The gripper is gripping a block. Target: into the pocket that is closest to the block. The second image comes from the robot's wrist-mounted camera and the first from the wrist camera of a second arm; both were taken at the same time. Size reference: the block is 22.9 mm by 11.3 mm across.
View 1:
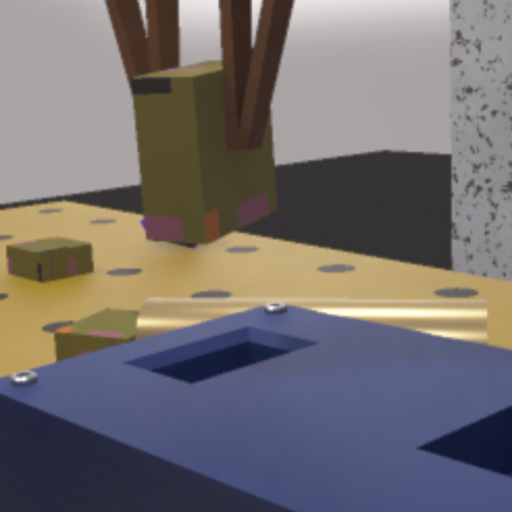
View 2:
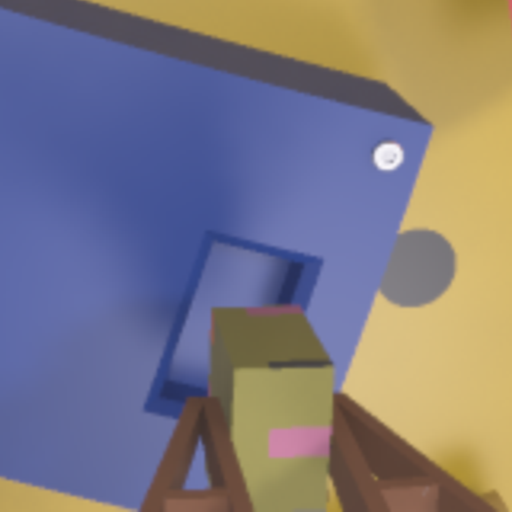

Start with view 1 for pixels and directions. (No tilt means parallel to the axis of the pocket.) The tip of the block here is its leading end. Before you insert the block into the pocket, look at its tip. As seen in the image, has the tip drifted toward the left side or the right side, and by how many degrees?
The right side, 2 degrees
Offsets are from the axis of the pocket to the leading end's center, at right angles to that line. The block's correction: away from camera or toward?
Away from the camera.
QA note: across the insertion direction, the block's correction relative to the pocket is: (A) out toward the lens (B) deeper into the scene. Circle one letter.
B
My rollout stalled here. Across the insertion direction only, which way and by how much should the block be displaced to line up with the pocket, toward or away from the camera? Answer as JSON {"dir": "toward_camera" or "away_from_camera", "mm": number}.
{"dir": "away_from_camera", "mm": 1.2}
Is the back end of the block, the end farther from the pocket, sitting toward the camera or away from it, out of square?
Toward the camera
